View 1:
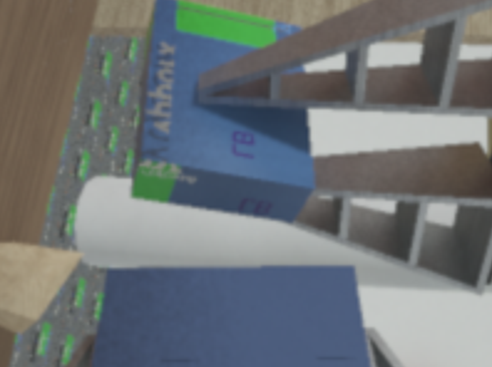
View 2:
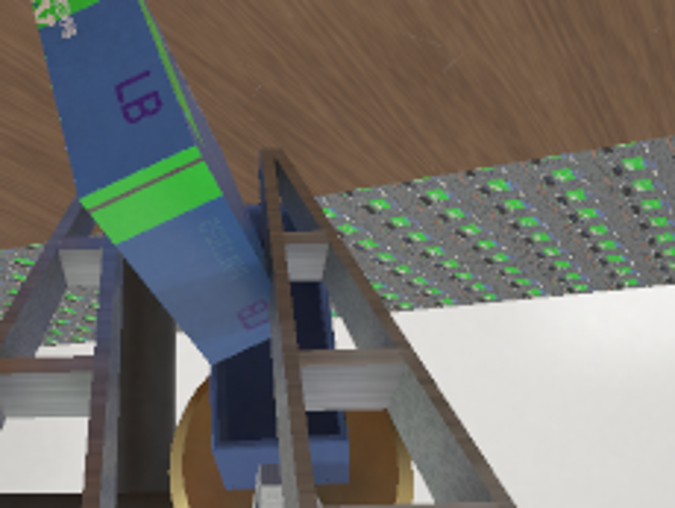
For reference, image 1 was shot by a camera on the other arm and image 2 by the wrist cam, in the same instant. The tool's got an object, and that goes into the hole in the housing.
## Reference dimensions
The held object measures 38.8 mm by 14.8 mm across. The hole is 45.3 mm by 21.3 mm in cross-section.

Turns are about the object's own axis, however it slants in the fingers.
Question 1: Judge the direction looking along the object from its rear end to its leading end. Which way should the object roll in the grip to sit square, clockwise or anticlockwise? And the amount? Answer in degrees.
17 degrees clockwise
